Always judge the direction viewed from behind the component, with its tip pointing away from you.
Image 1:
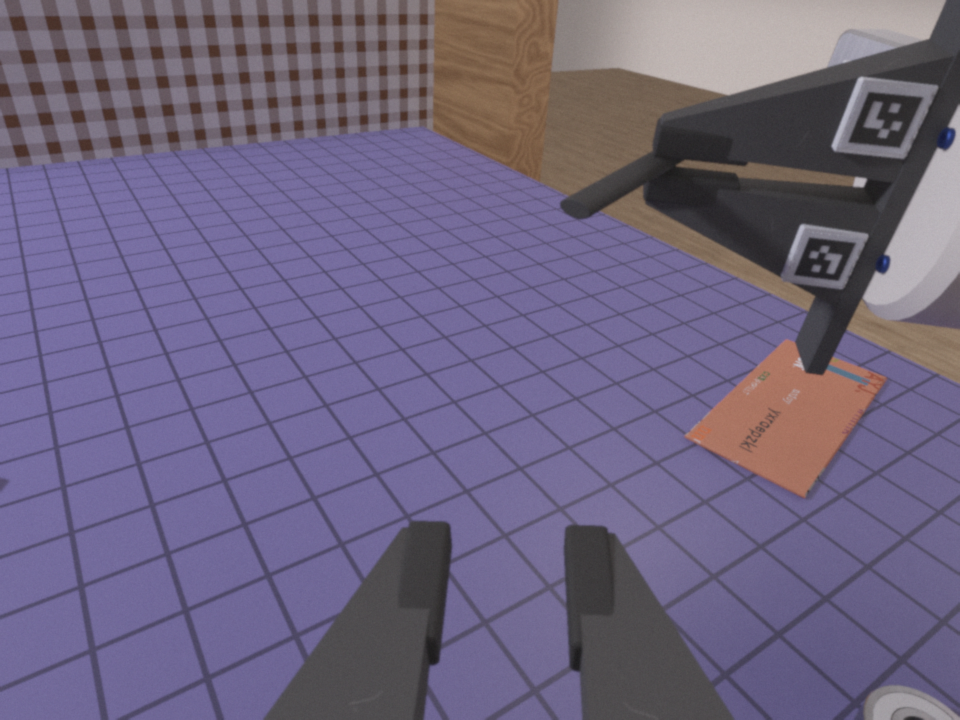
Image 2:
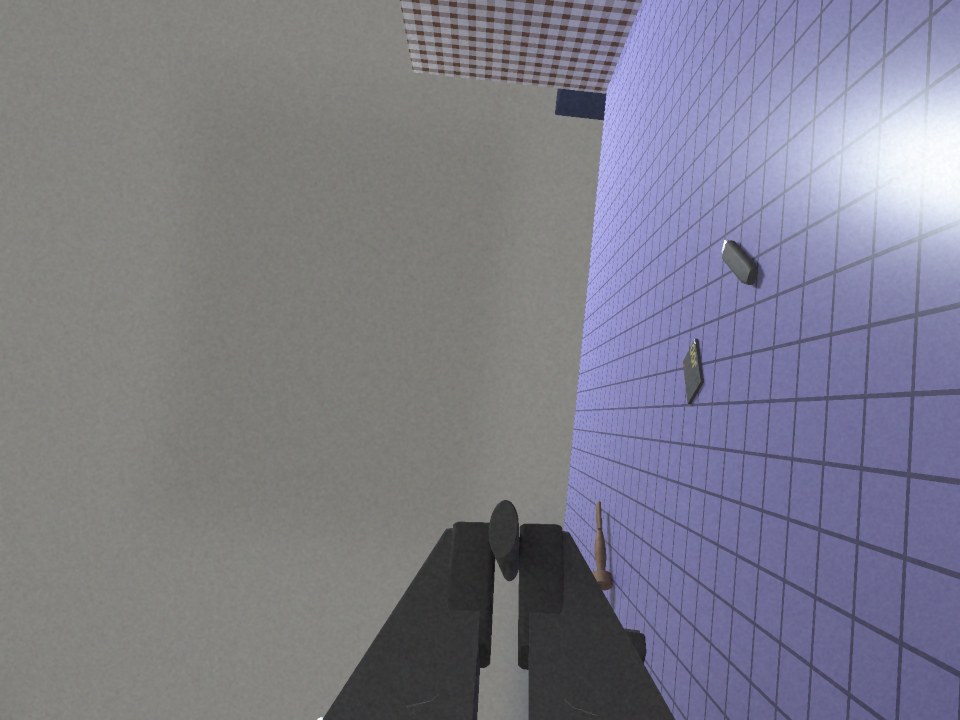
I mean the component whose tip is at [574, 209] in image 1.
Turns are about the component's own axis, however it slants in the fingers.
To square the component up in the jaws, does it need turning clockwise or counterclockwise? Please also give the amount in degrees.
Counterclockwise, 4°
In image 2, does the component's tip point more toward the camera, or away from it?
Away
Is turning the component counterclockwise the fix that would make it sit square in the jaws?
Yes
